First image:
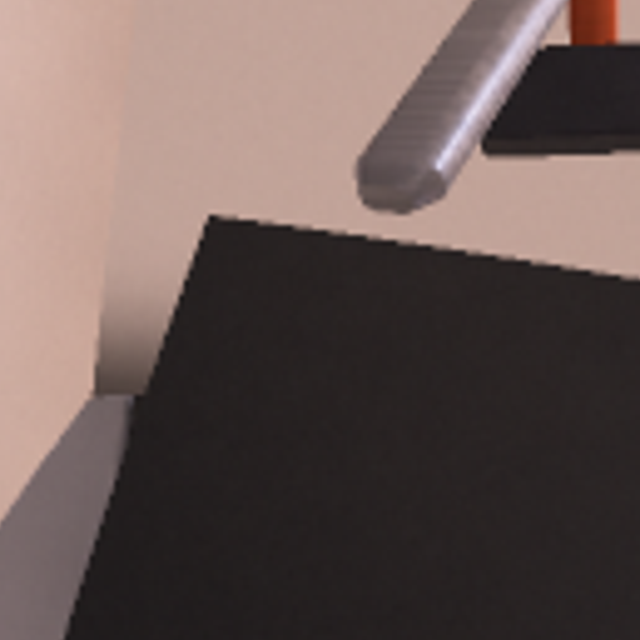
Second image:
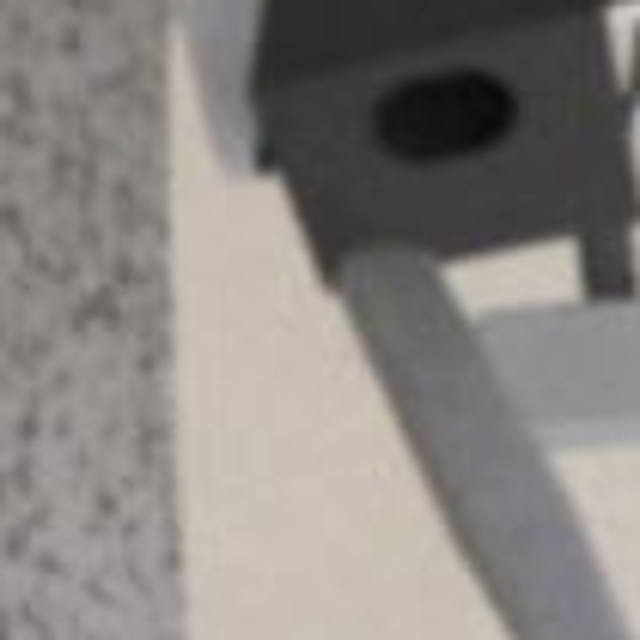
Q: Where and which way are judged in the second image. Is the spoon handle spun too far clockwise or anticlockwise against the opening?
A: clockwise
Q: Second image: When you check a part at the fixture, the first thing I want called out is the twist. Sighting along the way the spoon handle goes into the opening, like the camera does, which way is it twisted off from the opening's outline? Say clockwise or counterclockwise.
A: clockwise
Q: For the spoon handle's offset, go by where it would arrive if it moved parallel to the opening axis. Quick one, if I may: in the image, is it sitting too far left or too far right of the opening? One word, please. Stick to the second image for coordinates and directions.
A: left
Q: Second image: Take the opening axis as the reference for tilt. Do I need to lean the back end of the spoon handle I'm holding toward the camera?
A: No.
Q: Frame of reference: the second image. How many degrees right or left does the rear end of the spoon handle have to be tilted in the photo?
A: 15.1° left.
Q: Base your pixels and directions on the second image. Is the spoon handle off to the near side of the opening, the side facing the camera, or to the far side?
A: far
